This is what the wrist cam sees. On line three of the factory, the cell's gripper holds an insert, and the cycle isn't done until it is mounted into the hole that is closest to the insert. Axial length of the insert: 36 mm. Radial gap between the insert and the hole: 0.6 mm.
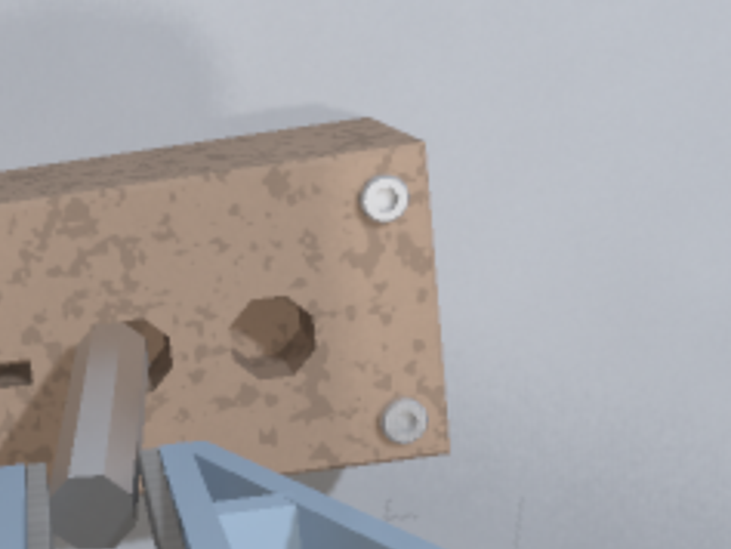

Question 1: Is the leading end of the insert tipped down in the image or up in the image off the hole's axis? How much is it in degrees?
Up, 10°

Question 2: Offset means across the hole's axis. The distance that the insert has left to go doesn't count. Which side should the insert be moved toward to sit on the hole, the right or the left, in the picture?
right

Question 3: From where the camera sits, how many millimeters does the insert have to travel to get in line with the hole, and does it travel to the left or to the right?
3 mm, to the right

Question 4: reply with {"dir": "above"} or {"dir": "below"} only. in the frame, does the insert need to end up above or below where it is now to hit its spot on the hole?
{"dir": "below"}

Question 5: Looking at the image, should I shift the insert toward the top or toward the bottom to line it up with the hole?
Shift it toward the bottom of the image.

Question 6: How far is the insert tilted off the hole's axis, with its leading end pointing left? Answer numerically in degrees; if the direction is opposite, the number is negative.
-6

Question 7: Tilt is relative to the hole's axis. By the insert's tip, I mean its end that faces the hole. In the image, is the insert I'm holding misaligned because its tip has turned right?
Yes
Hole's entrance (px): (133, 357)
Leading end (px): (112, 354)
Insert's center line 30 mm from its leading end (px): (95, 483)
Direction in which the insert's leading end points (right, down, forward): [0.14, -0.40, 0.91]
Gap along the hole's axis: 6 mm
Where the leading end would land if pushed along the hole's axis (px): (109, 341)
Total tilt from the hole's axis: 12°
